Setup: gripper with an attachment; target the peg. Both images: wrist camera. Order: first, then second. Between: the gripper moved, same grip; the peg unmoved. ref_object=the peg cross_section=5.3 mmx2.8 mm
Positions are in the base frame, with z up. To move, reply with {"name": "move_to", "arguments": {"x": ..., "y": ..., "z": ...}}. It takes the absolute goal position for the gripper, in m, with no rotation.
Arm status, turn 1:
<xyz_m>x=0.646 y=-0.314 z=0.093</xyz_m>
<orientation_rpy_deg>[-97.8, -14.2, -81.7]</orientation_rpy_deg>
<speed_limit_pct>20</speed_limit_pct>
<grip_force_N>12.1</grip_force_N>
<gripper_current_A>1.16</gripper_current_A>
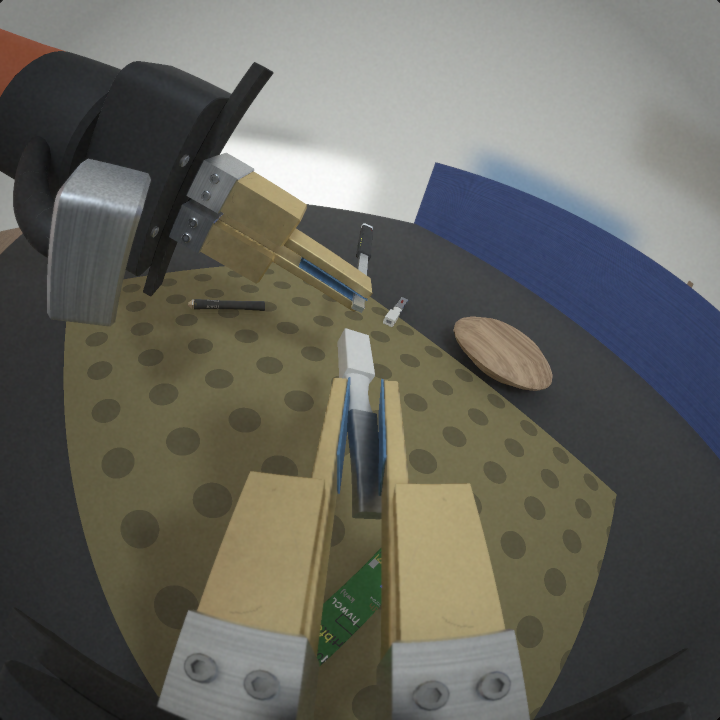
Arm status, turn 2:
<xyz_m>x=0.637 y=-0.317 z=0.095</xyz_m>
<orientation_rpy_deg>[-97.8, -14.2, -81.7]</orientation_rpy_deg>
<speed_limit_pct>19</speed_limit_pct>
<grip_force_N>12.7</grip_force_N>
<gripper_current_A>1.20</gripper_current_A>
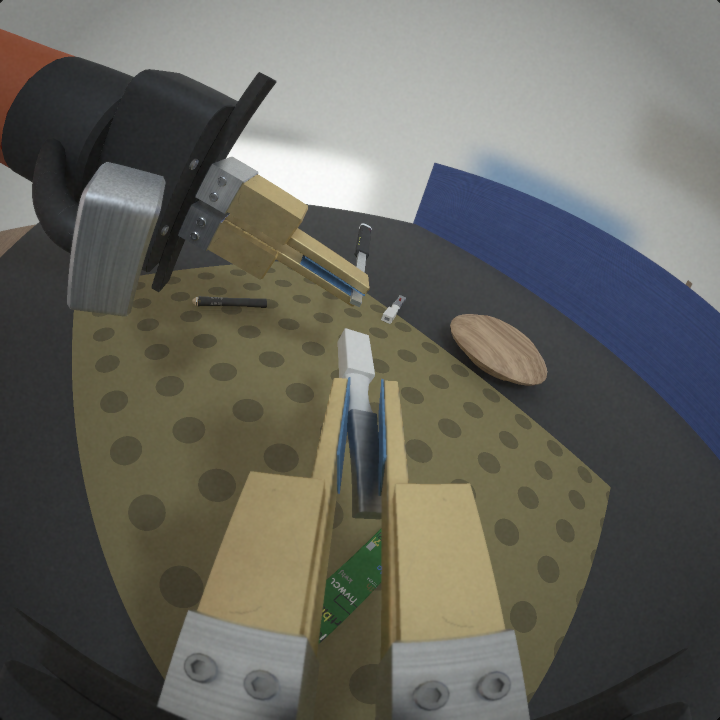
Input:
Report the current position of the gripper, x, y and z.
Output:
x=0.637 y=-0.317 z=0.095
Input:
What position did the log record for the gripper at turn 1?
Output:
x=0.646 y=-0.314 z=0.093
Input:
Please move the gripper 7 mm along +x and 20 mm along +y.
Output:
{"name": "move_to", "arguments": {"x": 0.644, "y": -0.297, "z": 0.095}}
